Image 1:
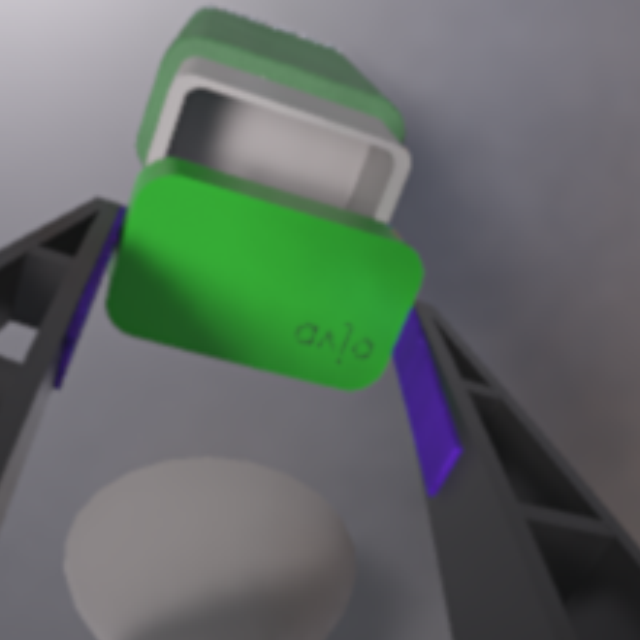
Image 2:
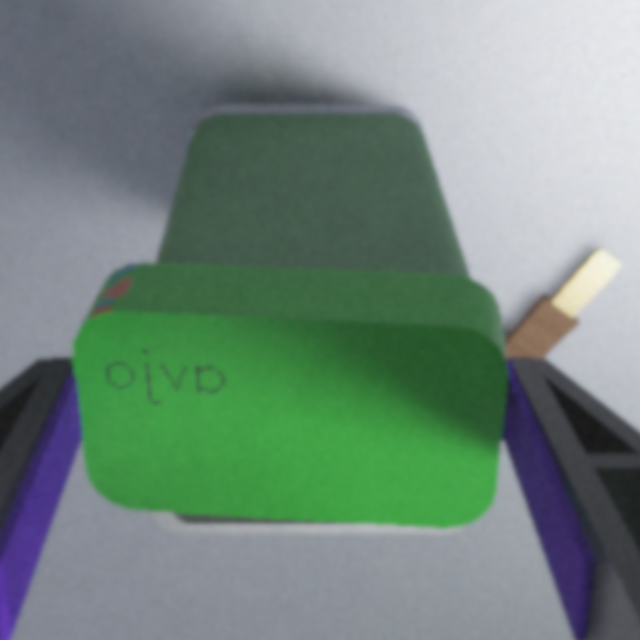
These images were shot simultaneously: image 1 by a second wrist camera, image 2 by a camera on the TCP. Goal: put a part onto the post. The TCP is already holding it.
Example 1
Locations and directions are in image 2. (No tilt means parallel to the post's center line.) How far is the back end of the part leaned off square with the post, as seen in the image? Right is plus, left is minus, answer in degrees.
-5°

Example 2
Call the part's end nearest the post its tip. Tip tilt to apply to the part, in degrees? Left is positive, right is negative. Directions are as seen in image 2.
+5°

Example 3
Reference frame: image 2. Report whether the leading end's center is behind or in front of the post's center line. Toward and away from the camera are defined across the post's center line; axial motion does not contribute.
In front

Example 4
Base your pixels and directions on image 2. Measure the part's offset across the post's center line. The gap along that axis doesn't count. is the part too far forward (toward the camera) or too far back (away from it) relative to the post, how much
too far forward, 15.4 mm

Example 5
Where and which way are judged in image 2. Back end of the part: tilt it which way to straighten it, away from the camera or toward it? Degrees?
Toward the camera, 3°

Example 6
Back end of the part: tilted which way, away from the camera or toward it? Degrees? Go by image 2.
Away from the camera, 3°

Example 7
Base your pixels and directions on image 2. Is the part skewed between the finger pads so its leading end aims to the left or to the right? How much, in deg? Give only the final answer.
6° right

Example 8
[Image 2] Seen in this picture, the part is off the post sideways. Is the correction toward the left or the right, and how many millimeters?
Toward the right, 1.7 mm
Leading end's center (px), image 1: (256, 263)
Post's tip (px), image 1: (277, 170)
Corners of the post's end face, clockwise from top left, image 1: (176, 69), (416, 151), (370, 265), (137, 190)
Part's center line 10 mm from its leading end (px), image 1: (265, 285)
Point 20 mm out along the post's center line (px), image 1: (283, 207)
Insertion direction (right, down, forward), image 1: [-0.03, -0.33, 0.94]
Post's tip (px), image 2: (312, 463)
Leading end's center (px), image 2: (297, 367)
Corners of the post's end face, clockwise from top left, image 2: (143, 390), (482, 390), (471, 532), (153, 532)
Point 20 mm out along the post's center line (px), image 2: (313, 561)
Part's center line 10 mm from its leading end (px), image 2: (288, 413)
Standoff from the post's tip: 2.9 mm
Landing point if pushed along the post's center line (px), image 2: (297, 356)
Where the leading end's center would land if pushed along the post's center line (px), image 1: (256, 257)

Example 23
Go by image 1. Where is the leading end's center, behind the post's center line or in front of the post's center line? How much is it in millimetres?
14.7 mm behind

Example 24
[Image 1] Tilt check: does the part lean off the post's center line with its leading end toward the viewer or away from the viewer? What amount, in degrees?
0°
